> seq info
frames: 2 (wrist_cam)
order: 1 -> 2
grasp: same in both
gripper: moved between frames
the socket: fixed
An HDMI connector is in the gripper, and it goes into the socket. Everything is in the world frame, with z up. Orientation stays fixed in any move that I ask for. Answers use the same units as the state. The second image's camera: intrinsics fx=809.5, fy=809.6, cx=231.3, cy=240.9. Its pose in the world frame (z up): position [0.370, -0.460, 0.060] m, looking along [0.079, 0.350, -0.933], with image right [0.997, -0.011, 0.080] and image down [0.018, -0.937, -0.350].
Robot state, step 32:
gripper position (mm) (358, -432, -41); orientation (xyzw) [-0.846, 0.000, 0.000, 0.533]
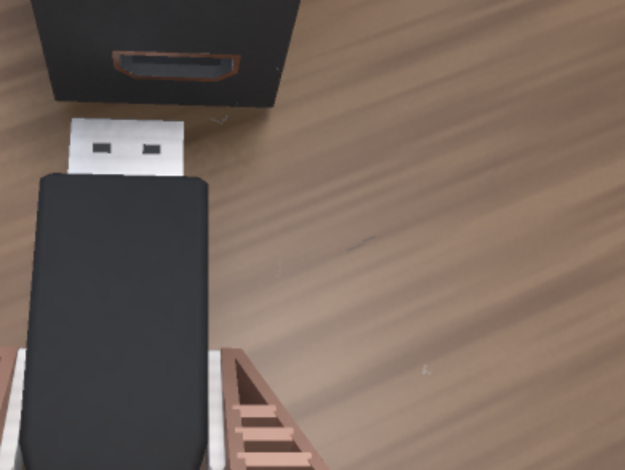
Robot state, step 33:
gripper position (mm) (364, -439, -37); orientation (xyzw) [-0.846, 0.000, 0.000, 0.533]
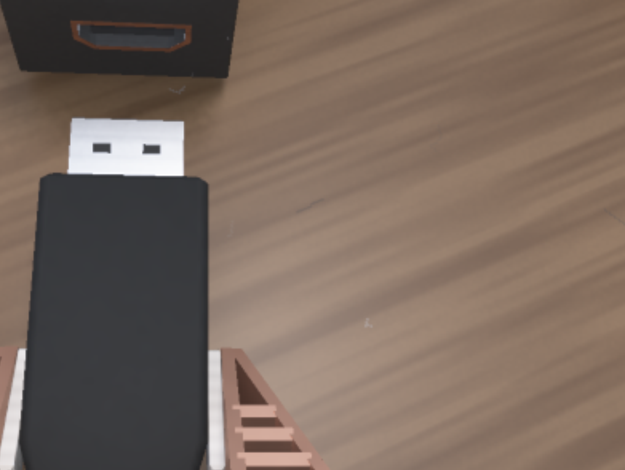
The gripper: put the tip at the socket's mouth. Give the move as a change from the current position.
(0, 14, 0)
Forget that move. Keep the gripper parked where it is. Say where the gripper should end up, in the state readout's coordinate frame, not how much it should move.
(364, -439, -37)
